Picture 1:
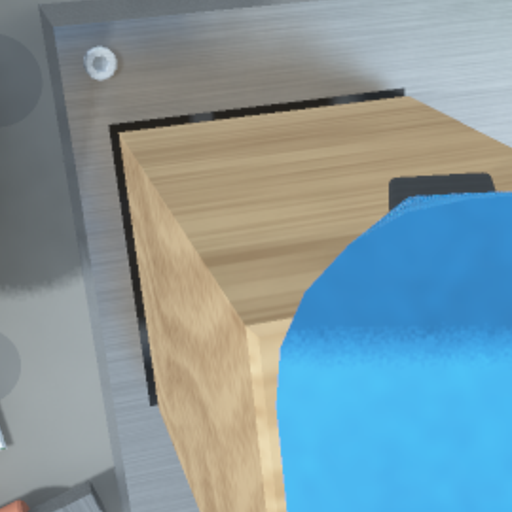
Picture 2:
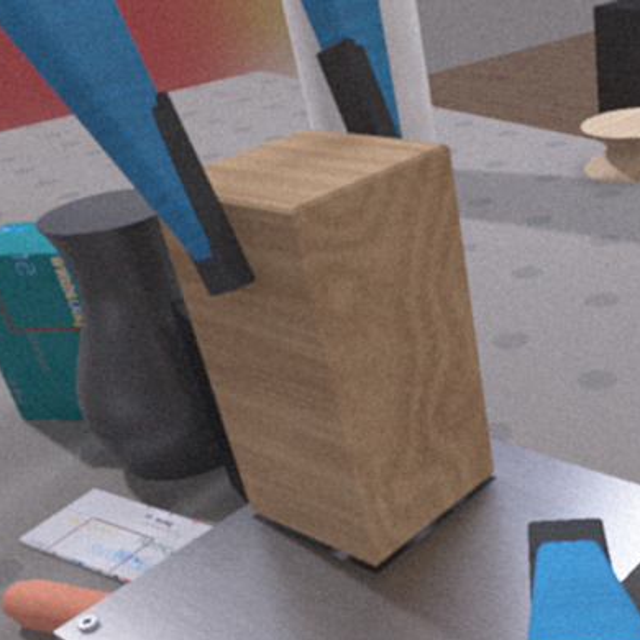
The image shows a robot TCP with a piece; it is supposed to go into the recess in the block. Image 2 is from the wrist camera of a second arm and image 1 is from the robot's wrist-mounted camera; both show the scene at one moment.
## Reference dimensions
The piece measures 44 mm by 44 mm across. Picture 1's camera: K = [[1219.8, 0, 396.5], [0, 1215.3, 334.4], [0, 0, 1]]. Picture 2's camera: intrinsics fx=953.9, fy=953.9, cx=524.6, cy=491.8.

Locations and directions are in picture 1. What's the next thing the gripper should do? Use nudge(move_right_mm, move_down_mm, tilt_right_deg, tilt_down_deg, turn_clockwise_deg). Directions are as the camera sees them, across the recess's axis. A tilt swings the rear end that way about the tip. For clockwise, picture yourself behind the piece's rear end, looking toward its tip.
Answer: nudge(-0.5, -0.2, 0, 0, 0)
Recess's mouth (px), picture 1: [275, 249]
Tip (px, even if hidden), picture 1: [281, 252]
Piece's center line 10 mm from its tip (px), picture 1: [298, 272]
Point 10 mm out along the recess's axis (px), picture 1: [292, 268]
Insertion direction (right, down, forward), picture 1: [-0.33, -0.35, 0.88]
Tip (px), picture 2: [374, 493]
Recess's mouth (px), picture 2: [375, 497]
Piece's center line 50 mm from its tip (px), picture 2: [333, 312]
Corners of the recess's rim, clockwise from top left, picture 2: [250, 517], [373, 434], [497, 477], [376, 574]
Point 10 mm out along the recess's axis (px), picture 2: [367, 464]
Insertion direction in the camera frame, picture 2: [0.10, 0.82, 0.57]
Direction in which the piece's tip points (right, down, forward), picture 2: [0.10, 0.82, 0.57]
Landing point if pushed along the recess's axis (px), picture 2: [375, 498]
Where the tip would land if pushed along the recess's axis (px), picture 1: [278, 250]
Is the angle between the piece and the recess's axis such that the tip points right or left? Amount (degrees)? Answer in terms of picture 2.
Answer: 0 degrees
